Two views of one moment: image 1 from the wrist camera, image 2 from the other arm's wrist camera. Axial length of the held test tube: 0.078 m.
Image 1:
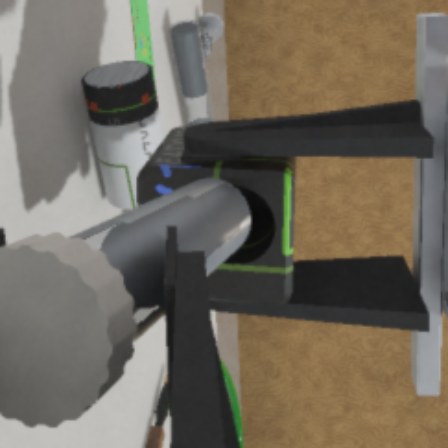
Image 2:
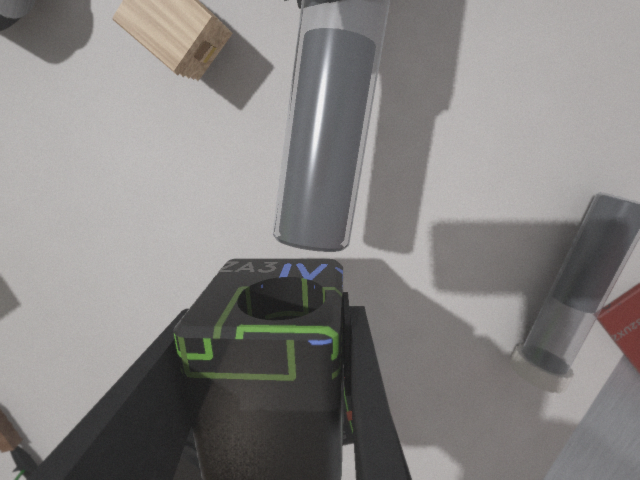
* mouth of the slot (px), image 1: (232, 225)
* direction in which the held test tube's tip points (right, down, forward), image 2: [-0.15, 0.97, 0.19]

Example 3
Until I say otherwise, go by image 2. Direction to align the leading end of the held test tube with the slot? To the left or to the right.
left

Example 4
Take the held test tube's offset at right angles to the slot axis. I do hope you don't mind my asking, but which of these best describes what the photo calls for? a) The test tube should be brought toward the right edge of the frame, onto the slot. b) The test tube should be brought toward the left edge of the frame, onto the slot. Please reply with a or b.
b

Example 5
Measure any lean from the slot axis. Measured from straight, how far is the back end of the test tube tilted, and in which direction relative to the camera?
8.2°, away from the camera

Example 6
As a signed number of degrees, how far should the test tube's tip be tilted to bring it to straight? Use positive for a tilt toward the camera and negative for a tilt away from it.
-8.2°
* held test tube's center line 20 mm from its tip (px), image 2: (323, 154)
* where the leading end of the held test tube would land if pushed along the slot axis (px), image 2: (312, 289)

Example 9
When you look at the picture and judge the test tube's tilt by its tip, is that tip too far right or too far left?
The tip is too far left.

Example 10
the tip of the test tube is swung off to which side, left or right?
left

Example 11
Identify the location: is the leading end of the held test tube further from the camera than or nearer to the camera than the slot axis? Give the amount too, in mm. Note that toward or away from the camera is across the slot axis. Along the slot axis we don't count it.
further, 2 mm
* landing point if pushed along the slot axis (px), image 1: (219, 198)
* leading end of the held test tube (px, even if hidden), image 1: (213, 216)
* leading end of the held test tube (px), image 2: (310, 242)
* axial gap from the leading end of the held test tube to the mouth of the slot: 12 mm
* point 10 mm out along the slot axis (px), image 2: (279, 256)
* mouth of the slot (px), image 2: (282, 296)
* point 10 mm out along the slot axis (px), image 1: (228, 241)

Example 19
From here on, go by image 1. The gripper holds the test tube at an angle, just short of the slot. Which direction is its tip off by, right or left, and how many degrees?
Right, 11.8 degrees
